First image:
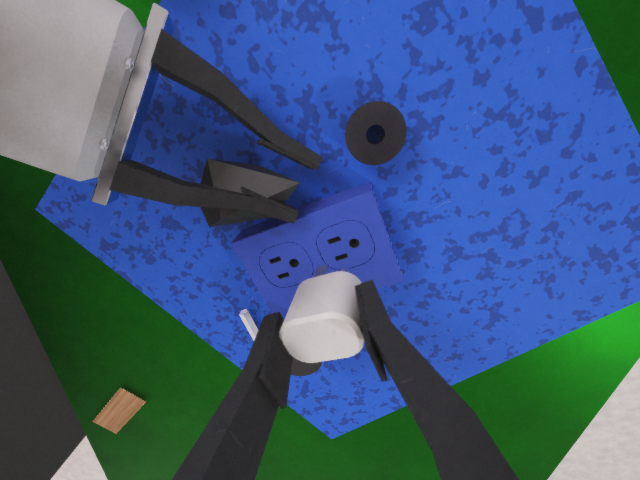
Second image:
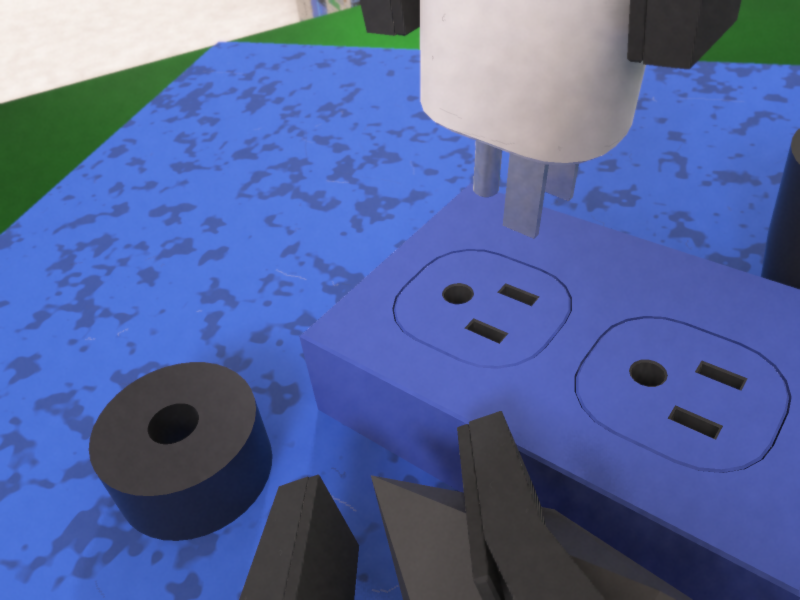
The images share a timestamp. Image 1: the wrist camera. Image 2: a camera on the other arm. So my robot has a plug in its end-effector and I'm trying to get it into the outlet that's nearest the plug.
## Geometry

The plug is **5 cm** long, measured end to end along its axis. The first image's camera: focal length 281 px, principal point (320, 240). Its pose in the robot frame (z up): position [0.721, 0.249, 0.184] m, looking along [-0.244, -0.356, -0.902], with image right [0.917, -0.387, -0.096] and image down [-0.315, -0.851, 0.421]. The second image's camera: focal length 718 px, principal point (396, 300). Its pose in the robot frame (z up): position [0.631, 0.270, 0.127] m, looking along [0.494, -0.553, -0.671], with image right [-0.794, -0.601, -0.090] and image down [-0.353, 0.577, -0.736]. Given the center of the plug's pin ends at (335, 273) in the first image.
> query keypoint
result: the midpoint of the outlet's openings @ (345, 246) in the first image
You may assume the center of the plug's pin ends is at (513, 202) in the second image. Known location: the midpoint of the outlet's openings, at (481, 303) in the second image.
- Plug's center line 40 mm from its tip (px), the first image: (323, 324)
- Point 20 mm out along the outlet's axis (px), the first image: (344, 261)
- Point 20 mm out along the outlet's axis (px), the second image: (480, 226)
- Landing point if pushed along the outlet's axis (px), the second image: (510, 308)
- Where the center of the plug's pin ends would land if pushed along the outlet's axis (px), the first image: (337, 251)
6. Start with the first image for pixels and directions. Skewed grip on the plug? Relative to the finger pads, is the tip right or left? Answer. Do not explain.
Right
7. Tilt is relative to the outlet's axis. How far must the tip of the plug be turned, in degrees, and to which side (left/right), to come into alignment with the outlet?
4.6 degrees, left
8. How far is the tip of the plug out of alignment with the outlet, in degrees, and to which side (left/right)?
4.6 degrees, right
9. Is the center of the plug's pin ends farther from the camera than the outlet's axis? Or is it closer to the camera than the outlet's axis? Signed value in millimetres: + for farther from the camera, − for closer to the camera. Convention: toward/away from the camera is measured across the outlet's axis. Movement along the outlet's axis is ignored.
4.1
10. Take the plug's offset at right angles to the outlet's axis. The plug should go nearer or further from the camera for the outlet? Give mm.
Nearer, 4.1 mm.
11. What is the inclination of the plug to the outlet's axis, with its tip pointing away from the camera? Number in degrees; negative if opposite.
-1.4
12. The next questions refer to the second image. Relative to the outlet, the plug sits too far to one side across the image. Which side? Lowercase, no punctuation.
right
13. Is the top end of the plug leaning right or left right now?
Right
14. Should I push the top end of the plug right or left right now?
Left
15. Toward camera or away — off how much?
1.5 mm toward the camera.
